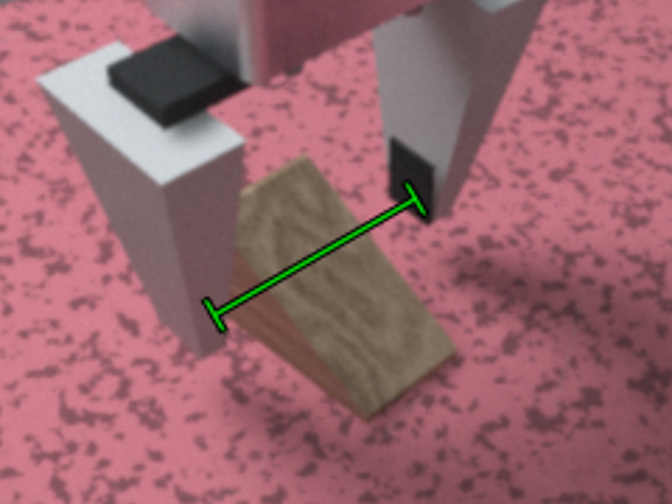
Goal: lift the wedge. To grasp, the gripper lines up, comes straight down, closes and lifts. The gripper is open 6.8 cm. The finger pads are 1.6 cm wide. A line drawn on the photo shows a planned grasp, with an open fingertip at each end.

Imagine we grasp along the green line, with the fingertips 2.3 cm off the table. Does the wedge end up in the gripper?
Yes.
